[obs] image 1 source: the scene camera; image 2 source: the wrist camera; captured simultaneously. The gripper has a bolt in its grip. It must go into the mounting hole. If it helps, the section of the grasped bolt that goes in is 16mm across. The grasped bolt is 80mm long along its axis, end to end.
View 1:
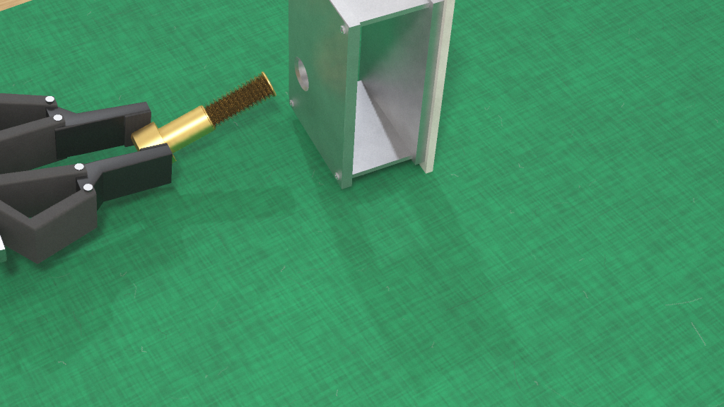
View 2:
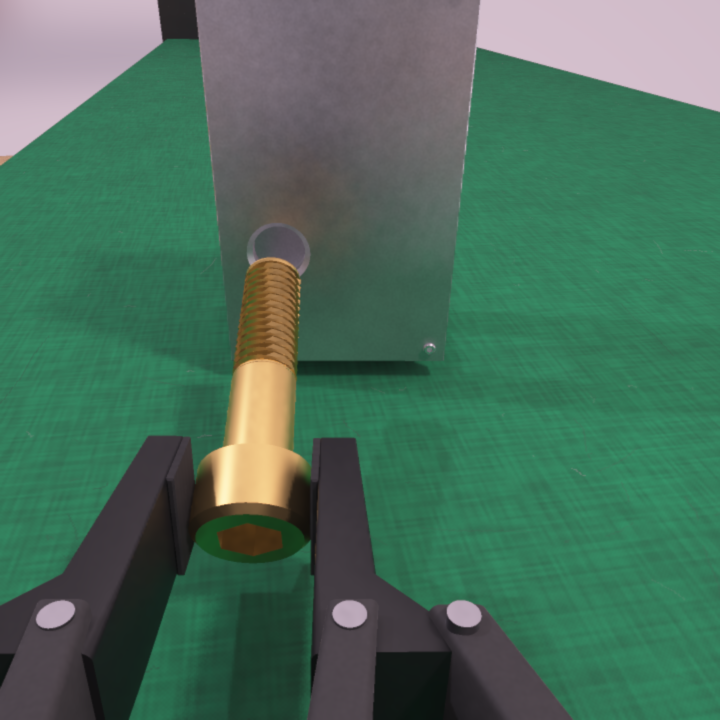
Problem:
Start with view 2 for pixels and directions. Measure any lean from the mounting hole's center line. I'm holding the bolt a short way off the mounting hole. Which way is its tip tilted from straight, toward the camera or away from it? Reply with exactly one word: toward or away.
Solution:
toward

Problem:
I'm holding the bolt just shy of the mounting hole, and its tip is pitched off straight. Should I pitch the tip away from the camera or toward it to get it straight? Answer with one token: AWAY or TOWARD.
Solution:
AWAY

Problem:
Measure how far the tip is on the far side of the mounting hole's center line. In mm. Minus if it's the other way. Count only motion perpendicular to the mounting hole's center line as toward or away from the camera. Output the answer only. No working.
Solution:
0

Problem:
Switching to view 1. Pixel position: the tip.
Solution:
(269, 83)

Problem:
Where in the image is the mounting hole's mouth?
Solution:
(301, 74)

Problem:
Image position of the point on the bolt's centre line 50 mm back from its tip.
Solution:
(189, 127)

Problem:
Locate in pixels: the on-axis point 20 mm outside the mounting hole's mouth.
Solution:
(268, 84)

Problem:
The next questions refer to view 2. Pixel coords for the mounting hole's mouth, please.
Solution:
(278, 253)

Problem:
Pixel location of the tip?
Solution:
(273, 277)

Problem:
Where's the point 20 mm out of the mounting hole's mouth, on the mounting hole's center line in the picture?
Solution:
(272, 279)

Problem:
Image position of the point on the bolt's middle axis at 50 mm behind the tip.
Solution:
(261, 418)

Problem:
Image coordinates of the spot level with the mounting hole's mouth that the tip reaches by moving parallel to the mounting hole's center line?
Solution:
(278, 253)

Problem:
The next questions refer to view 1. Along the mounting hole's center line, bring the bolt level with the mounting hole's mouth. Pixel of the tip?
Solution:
(301, 74)
